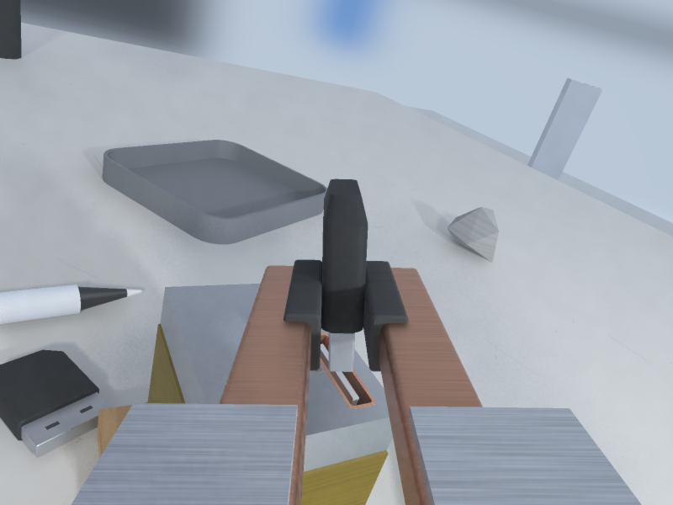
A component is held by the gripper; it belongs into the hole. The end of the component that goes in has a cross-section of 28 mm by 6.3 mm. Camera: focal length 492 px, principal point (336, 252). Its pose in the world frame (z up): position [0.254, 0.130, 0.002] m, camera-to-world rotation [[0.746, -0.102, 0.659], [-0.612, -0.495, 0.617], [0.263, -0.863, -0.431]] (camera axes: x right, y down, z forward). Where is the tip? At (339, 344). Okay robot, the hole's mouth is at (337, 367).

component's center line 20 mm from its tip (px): (341, 276)
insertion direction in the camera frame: [-0.26, 0.86, 0.43]
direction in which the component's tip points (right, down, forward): [-0.03, 0.95, 0.32]
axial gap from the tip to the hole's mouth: 7.4 mm
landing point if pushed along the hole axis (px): (332, 365)
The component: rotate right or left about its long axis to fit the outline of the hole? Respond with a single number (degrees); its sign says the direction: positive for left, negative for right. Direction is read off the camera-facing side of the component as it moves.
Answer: -28
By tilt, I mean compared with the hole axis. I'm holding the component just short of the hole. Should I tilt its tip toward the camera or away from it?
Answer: Away from the camera.
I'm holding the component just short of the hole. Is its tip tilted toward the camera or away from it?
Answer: Toward the camera.
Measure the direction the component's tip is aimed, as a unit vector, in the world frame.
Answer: [0.10, -0.26, -0.96]
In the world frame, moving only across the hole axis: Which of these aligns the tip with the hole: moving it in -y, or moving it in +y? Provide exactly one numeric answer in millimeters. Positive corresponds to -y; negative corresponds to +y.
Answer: 1.4
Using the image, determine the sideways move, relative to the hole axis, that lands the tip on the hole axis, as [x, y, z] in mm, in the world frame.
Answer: [0.8, -1.4, 0.0]
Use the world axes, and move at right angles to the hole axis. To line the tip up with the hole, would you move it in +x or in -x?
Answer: +x
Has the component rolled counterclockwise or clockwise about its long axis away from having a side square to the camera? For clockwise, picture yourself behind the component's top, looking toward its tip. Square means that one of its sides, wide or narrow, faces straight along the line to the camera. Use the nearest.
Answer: counterclockwise
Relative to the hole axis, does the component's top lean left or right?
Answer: left
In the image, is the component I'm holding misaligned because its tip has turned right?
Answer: Yes
